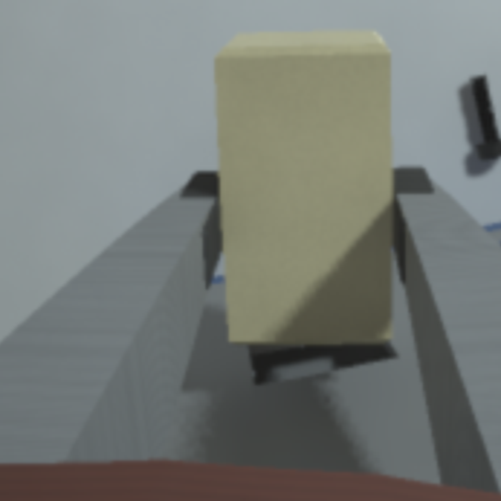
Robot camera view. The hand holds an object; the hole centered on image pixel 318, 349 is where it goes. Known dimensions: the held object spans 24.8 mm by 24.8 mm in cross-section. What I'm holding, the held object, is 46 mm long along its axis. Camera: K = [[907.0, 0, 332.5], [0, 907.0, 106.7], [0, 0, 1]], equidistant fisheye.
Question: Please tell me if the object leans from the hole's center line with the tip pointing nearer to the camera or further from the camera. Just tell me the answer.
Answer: Further
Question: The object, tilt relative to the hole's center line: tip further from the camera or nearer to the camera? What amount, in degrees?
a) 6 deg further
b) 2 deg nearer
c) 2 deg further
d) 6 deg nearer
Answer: a
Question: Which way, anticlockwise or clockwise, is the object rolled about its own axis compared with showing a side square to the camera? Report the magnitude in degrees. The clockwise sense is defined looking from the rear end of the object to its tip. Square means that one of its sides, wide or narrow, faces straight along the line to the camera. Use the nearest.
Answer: Clockwise, 2 deg
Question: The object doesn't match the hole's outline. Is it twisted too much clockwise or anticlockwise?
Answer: clockwise
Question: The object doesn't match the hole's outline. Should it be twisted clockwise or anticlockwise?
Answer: anticlockwise
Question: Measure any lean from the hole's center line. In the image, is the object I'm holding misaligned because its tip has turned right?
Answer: No
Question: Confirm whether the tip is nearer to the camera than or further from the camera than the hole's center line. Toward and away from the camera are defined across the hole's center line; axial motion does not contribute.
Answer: Nearer
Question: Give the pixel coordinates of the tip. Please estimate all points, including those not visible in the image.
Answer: [312, 316]
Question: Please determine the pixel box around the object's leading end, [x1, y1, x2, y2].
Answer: [238, 289, 384, 345]
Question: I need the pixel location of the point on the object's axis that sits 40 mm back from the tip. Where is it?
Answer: [305, 74]
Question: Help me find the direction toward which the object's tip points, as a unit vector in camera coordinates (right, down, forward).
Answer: [0.02, 0.98, 0.17]
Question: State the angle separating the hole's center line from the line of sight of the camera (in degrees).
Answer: 71 deg
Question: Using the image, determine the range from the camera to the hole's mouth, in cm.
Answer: 16.7 cm
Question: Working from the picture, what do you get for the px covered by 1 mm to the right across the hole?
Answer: 5.5
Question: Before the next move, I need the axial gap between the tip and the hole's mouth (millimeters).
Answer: 10.9 mm
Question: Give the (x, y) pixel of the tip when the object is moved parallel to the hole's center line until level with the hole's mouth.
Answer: [322, 376]
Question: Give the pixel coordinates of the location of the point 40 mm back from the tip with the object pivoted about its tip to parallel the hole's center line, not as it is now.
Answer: [272, 75]
